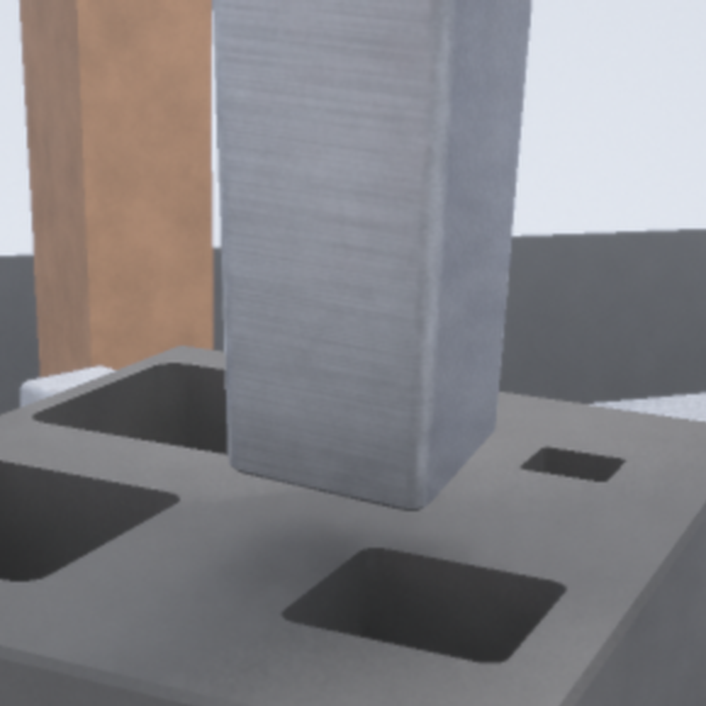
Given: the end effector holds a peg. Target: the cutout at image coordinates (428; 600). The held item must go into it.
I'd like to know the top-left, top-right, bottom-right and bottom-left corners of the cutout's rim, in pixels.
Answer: [273, 618], [367, 544], [572, 584], [501, 667]
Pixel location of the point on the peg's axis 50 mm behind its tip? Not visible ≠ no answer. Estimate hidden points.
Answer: [373, 118]
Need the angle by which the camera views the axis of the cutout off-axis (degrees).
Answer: 68°
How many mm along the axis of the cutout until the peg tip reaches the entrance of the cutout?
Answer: 14 mm
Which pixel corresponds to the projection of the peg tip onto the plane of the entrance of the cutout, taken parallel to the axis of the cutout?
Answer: [360, 535]
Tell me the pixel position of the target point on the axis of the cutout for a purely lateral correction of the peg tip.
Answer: [434, 508]
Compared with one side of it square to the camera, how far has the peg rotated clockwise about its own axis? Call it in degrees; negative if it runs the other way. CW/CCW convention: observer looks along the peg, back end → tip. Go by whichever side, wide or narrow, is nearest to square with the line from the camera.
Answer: +24
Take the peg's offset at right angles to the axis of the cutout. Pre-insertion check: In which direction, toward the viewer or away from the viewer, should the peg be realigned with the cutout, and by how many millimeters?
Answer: Toward the viewer, 26 mm
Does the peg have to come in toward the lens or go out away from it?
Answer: in
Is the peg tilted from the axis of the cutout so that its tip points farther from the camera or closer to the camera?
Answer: Farther
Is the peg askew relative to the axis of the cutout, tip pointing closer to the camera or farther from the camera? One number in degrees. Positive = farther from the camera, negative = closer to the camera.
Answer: +9
